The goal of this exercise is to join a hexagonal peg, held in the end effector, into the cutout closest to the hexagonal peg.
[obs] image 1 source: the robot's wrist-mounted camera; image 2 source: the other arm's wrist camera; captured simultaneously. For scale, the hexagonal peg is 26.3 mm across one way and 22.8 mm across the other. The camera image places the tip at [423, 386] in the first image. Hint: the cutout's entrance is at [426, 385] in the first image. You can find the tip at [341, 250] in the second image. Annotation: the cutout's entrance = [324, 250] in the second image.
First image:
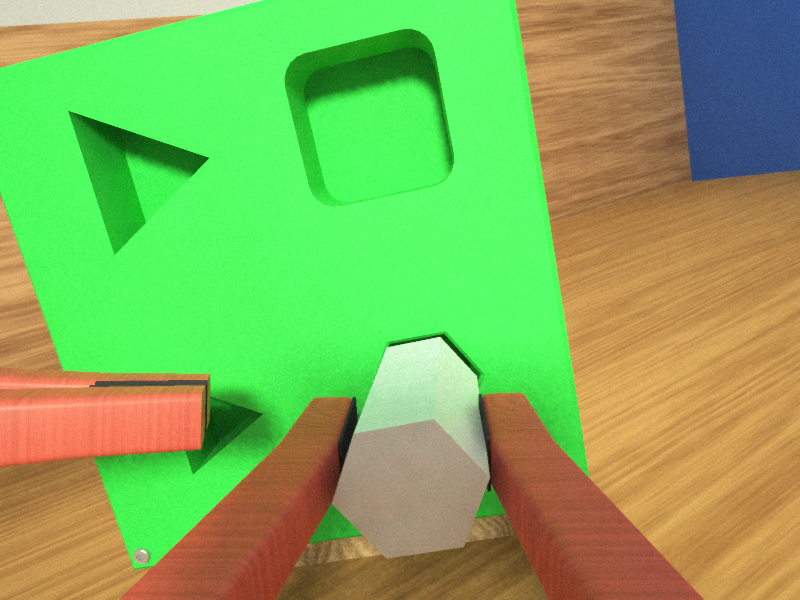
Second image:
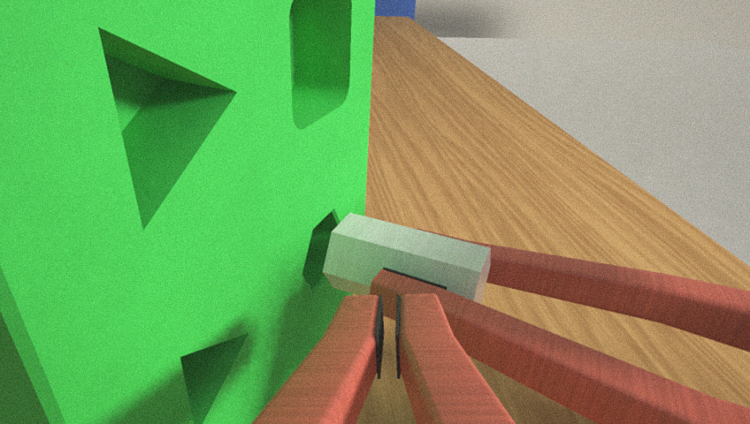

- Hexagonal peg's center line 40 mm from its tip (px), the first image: [412, 467]
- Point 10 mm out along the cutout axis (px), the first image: [425, 400]
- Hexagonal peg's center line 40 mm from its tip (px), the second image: [455, 282]
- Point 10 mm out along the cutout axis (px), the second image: [350, 258]
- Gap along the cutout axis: 6.8 mm
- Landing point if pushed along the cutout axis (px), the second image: [323, 245]
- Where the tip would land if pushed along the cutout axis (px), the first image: [424, 376]
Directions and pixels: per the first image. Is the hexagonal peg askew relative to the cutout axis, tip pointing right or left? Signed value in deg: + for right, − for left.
2
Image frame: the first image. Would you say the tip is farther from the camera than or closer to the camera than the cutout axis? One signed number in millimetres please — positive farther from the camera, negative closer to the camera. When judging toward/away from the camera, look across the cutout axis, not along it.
-2.3
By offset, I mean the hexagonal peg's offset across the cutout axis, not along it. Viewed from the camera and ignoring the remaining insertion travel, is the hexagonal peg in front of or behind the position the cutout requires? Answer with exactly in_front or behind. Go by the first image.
in_front
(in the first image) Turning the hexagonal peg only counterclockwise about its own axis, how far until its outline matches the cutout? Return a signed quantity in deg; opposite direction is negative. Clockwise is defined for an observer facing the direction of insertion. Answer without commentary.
-1
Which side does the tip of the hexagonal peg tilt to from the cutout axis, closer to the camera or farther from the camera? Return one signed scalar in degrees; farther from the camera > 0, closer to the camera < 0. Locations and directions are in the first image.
1
